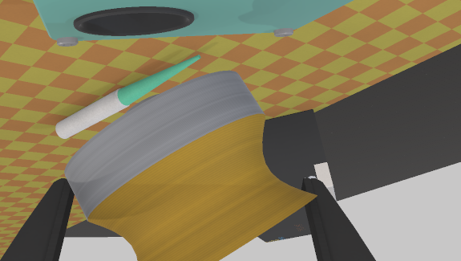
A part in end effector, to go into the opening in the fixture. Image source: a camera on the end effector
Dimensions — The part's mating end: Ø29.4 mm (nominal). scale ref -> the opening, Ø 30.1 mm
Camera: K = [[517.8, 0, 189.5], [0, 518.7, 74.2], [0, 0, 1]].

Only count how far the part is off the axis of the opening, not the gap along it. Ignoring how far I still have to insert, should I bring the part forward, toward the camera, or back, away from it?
I should bring it forward.

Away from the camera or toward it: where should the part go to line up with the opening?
Toward it
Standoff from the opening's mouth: 23.0 mm

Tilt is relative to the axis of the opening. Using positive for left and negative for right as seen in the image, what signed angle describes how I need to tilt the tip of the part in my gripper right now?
-25°

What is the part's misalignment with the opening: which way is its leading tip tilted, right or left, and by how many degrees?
Left, 25 degrees
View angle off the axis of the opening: 79 deg
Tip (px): [144, 107]
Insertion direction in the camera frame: [-0.08, -0.99, 0.09]

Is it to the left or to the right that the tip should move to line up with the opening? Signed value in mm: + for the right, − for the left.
-1.1

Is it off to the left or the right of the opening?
right
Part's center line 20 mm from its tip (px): [177, 165]
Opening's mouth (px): [134, 25]
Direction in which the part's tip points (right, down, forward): [-0.50, -0.82, 0.28]
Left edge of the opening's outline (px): [81, 28]

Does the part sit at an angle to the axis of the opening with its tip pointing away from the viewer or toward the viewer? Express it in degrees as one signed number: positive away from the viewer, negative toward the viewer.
16
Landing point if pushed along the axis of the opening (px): [139, 31]
